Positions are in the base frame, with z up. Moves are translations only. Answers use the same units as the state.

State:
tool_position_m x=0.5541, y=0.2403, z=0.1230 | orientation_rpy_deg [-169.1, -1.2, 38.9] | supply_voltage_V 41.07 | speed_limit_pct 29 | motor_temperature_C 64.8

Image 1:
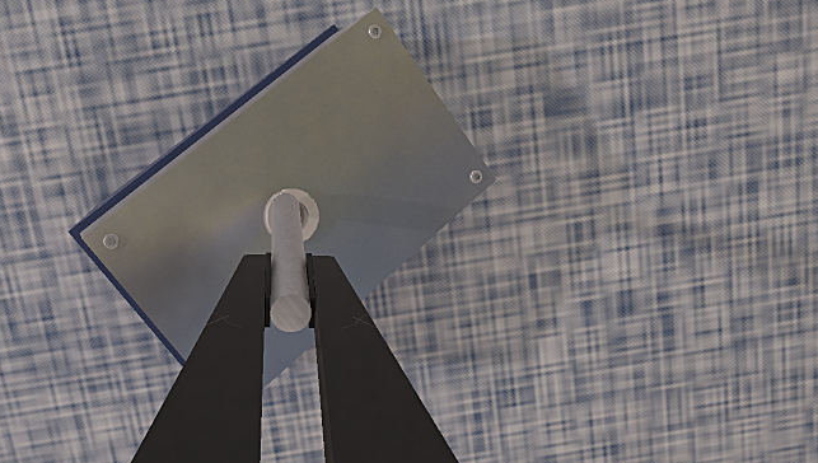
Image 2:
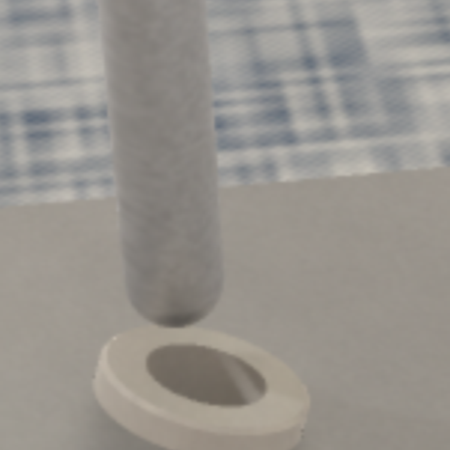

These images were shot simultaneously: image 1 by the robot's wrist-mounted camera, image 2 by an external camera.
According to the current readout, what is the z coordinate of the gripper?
0.1230 m
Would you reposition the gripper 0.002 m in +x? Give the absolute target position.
x=0.5561, y=0.2403, z=0.1230
